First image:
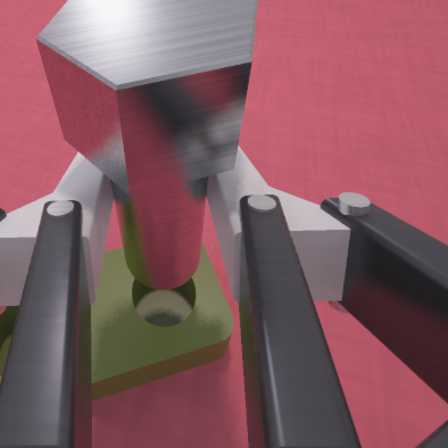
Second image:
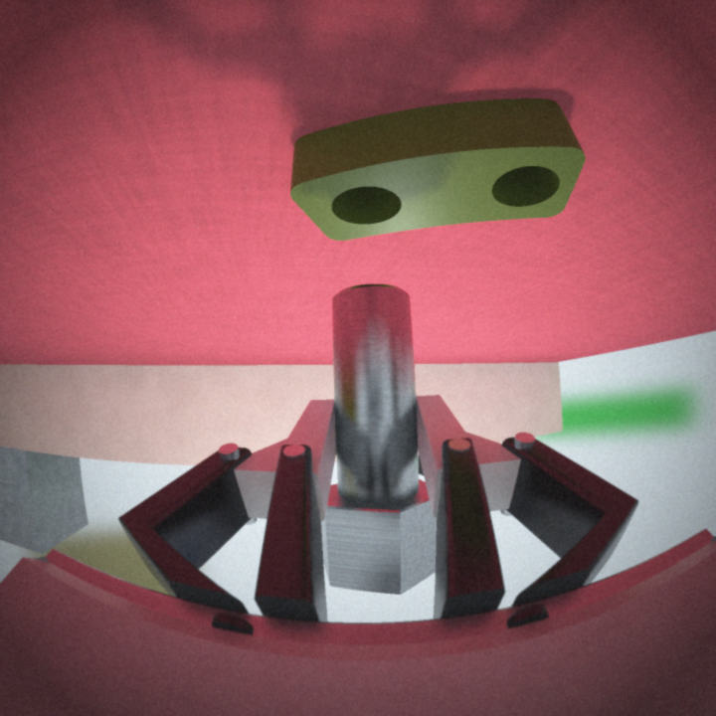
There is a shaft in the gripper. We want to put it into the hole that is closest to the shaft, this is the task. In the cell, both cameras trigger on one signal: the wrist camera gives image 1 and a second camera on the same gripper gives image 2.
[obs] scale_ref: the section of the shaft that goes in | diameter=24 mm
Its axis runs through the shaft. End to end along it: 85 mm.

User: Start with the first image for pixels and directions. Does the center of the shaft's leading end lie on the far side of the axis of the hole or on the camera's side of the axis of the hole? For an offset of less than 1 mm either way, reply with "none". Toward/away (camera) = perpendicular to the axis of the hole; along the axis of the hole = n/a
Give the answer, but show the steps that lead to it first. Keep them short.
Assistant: The first image: tip at [162, 252], hole at [163, 291]
The second image: tip at [370, 295], hole at [366, 206]
Let g be the gap along the axis, d the offset away from the first image's camera, and s the offset to the right in the first image
s ≈ 0.1 mm
In the first image it looks 11.0 mm out along the axis: 0.37 g + 0.93 d = 11.0
In the second image it looks 27.2 mm out along the axis: 0.83 g + 0.56 d = 27.2
Solving: g = 33.9 mm, d = -1.7 mm
=> Camera's side
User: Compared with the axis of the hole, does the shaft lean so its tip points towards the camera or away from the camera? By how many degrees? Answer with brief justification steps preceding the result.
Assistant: Tip at [162, 252]
50 mm back along its center line: [157, 148]
If it were straight, that would be at [157, 148]
The difference has a component of 0.0 px towards the camera
At about 3.31 px/mm, that's 0.0 / 3.31 = 0.0 mm
Its rear end leans asin(0.0 / 50) = 0° that way
=> 0 degrees
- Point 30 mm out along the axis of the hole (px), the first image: [161, 253]
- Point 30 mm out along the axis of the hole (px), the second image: [370, 286]
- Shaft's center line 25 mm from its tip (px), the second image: [374, 376]
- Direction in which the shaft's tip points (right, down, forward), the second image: [-0.04, -0.99, 0.13]
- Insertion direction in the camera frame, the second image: [-0.04, -0.99, 0.13]
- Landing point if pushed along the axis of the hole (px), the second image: [366, 204]
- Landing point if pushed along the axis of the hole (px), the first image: [164, 294]
